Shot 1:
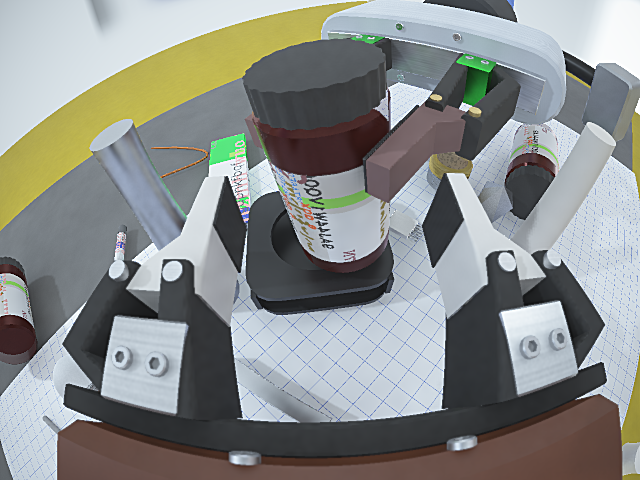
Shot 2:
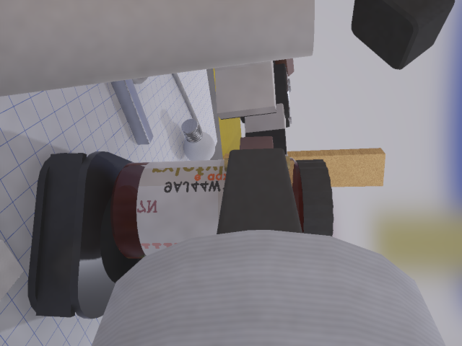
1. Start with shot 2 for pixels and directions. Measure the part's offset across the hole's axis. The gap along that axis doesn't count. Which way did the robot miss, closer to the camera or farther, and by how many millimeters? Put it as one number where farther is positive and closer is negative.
-14.9 mm
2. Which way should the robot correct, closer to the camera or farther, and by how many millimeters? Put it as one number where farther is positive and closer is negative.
+14.9 mm
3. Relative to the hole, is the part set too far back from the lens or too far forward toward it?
Too far forward toward the lens, 14.9 mm.
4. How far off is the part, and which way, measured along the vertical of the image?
12.1 mm toward the top
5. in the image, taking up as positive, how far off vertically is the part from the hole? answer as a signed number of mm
+12.1 mm
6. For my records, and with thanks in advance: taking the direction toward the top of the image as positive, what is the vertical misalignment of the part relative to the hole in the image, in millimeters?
+12.1 mm
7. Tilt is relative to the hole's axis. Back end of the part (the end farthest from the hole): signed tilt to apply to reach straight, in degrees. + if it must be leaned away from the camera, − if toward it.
-6°
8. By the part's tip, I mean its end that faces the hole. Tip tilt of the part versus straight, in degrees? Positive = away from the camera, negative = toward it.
-6°
